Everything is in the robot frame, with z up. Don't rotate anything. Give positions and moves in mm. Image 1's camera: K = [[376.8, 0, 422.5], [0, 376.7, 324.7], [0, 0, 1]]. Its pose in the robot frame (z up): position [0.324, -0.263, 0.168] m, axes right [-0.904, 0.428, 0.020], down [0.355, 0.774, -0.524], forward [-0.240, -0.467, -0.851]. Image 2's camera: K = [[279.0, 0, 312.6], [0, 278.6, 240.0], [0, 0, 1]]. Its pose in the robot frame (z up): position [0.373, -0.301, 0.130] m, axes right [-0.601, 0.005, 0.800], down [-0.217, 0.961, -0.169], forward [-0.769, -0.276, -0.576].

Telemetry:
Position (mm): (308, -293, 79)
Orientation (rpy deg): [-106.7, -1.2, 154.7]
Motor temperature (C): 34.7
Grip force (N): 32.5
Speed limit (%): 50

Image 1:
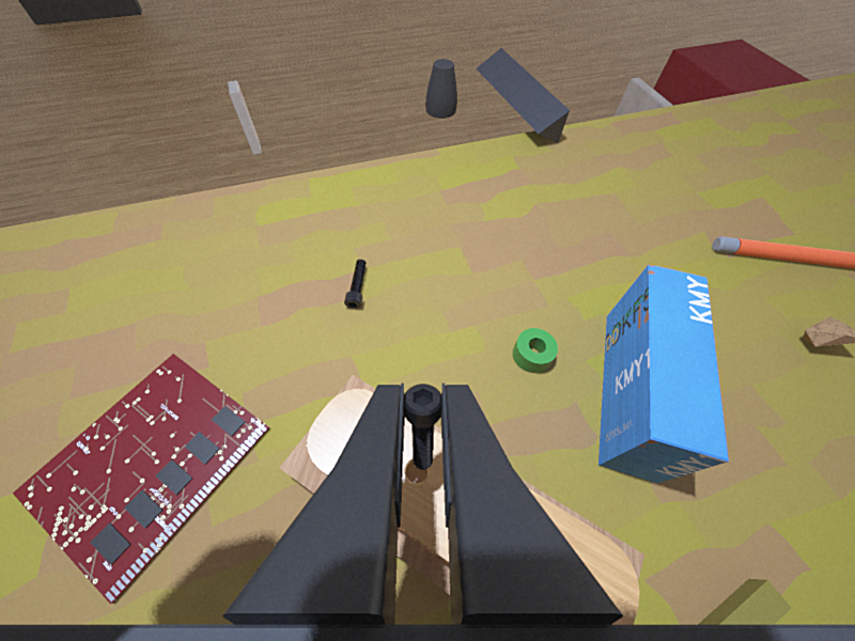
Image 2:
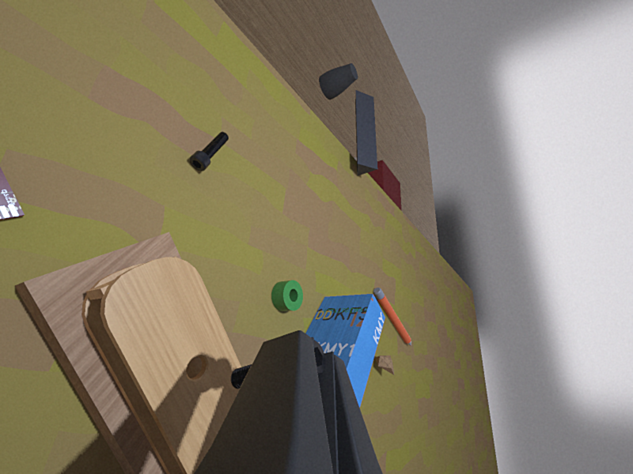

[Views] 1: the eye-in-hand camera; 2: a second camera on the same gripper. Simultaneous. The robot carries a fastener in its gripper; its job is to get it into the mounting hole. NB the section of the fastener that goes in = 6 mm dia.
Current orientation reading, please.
[-106.7, -1.2, 154.7]
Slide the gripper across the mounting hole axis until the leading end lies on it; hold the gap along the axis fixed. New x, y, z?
(309, -295, 79)
